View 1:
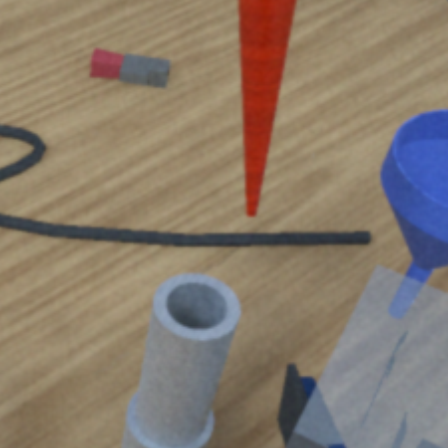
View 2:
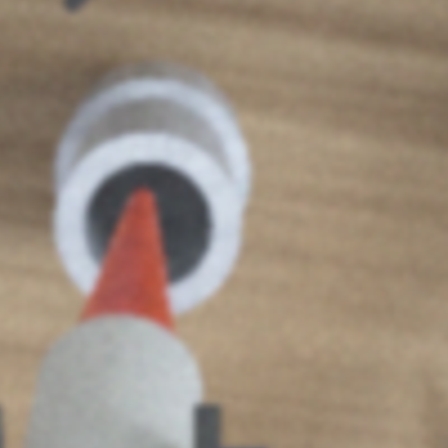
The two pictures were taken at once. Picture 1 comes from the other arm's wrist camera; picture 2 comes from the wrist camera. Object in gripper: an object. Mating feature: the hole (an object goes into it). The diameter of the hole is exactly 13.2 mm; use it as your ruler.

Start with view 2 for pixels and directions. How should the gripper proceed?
Tilt the object's tail end 11 deg up in the image, pivoting on its tip. Shift the object 6.2 mm down in the image. Then push it straight in.
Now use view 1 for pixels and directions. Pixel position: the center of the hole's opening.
(196, 305)
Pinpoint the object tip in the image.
(251, 214)
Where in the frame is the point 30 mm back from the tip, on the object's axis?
(264, 43)
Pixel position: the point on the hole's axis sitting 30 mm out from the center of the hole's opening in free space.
(222, 196)
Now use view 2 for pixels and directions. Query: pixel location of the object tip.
(141, 200)
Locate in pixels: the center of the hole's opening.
(148, 226)
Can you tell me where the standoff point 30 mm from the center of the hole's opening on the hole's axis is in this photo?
(144, 270)
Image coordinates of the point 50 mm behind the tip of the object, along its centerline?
(114, 426)
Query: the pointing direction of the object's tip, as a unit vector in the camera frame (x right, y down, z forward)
[0.02, -0.39, 0.92]
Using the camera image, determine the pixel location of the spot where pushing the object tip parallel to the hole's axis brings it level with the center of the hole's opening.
(145, 164)
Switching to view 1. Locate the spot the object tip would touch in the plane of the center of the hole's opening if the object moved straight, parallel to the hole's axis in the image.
(221, 320)
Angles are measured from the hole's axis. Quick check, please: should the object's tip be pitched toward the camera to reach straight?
No
